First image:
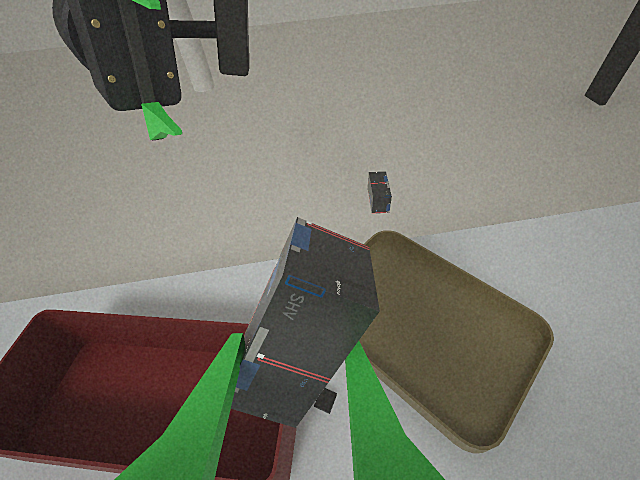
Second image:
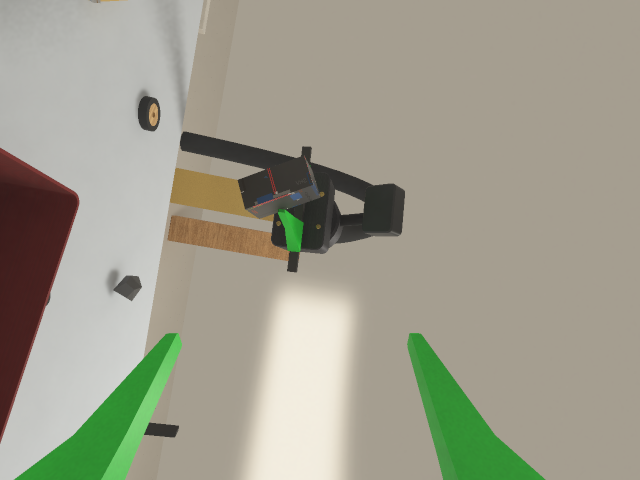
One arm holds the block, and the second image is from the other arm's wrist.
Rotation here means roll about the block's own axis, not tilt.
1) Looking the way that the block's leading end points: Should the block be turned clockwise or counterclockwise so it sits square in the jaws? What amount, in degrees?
counterclockwise, 24°
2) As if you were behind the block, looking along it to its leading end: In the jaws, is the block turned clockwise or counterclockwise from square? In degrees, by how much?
clockwise, 24°
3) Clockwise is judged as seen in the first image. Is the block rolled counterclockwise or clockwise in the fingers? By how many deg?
clockwise, 24°
